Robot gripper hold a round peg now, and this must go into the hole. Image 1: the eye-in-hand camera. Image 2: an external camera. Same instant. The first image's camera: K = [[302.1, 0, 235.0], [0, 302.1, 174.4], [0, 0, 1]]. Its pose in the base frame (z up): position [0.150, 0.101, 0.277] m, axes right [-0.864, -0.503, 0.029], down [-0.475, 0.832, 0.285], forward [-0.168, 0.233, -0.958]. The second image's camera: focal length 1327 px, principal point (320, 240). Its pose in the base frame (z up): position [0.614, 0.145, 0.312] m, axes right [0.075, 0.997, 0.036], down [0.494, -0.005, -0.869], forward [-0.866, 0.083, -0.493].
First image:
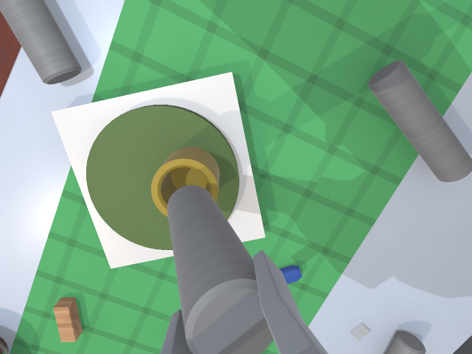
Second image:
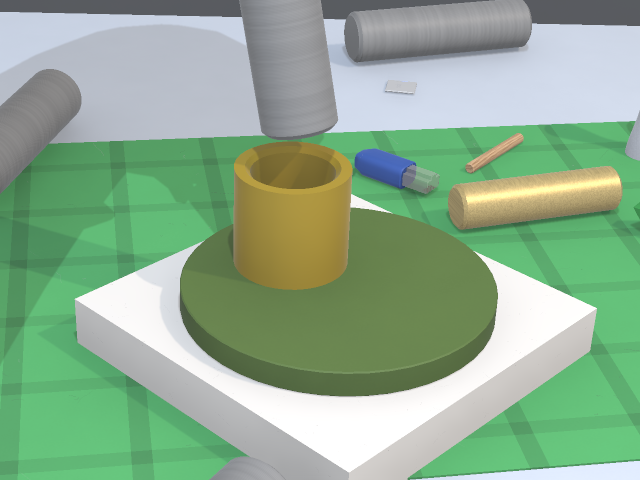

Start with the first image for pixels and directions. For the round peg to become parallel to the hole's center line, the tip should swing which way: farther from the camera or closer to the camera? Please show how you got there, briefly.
Tip at (190, 206)
50 mm back along its center line: (202, 237)
If it were straight, that would be at (179, 244)
The difference has a component of 11.9 px closer to the camera
At about 1.75 px/mm, that's 11.9 / 1.75 = 6.8 mm
Its tail end leans asin(6.8 / 50) = 8° that way, so its tip points farther from the camera
Final answer: Closer

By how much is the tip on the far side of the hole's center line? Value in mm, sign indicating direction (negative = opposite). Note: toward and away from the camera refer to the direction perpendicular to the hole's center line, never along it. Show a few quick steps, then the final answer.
The first image: tip at (190, 206), hole at (184, 191)
The second image: tip at (300, 129), hole at (293, 166)
Let g be the gap along the axis, d the offset away from the first image's camera, and s the offset to the right in the first image
s ≈ 7.2 mm
In the first image it looks 8.3 mm out along the axis: 0.36 g + 0.93 d - 0.04 s = 8.3
In the second image it looks 15.0 mm out along the axis: 0.9 g + 0.11 d + 0.43 s = 15.0
Solving: g = 12.7 mm, d = 4.3 mm
Final answer: +4.3

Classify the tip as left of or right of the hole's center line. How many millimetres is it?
Right, 7.2 mm

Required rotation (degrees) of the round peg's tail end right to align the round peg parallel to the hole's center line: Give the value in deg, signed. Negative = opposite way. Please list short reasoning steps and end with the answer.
Tip at (190, 206)
50 mm back along its center line: (202, 237)
If it were straight, that would be at (179, 244)
The difference has a component of 19.3 px right
At about 1.95 px/mm, that's 19.3 / 1.95 = 9.9 mm
Its tail end leans asin(9.9 / 50) = 11° that way, so its tip points left
Final answer: -11
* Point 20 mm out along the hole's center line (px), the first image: (180, 201)
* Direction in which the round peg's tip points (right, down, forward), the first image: [-0.26, -0.22, 0.94]
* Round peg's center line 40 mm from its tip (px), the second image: (285, 31)
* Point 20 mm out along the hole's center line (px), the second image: (294, 121)
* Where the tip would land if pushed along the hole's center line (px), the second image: (299, 158)
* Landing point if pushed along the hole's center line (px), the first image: (192, 199)
